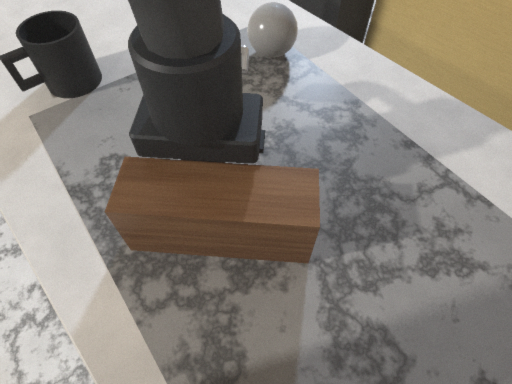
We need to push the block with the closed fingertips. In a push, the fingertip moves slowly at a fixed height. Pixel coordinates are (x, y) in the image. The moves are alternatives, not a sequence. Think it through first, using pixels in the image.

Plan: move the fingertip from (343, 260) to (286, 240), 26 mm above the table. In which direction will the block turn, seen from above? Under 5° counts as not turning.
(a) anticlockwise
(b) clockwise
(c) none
Center of mass: (219, 211)
The line of the push goes through the center of mass.
That leaves almost no lever to turn it.
Answer: c

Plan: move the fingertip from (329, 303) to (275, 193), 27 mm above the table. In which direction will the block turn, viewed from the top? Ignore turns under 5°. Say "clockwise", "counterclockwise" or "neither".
Center of mass: (219, 211)
Looking along the push, its line passes 57 mm right of the center of mass.
Pushing on the right turns it counterclockwise.
Answer: counterclockwise

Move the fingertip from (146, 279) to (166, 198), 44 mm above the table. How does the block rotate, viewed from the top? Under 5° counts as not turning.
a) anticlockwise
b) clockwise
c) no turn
Center of mass: (219, 211)
Looking along the push, its line passes 48 mm left of the center of mass.
Pushing on the left turns it clockwise.
Answer: b

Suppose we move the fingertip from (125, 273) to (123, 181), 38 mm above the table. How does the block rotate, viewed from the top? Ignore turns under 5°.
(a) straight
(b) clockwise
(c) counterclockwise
Center of mass: (219, 211)
Looking along the push, its line passes 84 mm left of the center of mass.
Pushing on the left turns it clockwise.
Answer: b
